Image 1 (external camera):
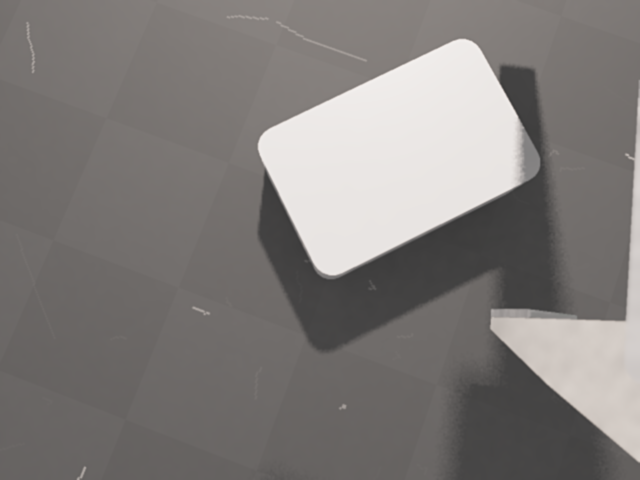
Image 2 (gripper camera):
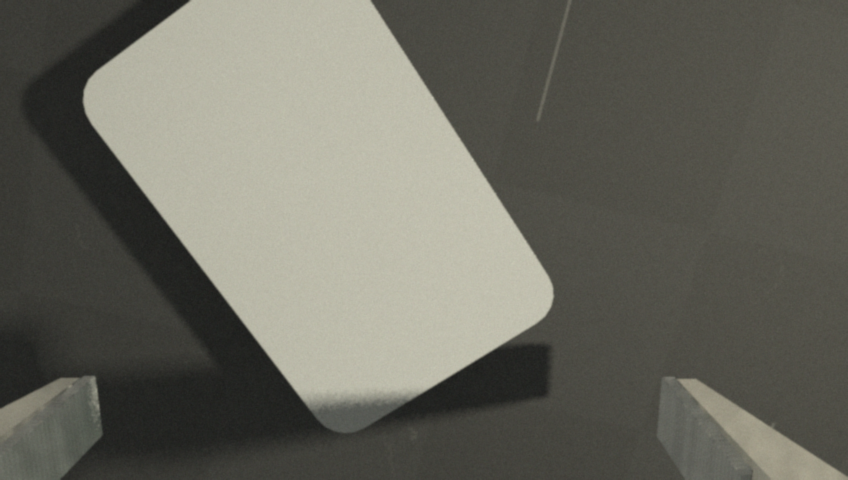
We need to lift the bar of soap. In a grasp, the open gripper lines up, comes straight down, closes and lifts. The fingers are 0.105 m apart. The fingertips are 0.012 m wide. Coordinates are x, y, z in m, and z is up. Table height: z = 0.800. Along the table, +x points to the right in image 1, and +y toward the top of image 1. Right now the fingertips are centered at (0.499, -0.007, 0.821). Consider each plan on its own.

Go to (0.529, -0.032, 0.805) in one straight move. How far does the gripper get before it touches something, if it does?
All the way

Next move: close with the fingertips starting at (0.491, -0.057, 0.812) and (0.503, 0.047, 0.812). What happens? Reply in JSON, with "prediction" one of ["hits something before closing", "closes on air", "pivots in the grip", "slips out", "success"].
{"prediction": "slips out"}

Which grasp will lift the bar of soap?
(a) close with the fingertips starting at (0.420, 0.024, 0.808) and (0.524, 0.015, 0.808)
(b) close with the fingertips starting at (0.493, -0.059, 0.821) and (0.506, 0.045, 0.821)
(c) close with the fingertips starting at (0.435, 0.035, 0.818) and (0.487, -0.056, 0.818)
(c)

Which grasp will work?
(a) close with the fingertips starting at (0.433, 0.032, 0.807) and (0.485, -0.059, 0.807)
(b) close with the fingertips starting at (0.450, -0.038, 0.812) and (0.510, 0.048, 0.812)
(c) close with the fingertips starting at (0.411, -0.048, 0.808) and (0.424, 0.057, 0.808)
(a)

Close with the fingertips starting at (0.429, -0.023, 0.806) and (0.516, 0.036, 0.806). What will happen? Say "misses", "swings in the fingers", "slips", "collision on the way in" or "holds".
collision on the way in
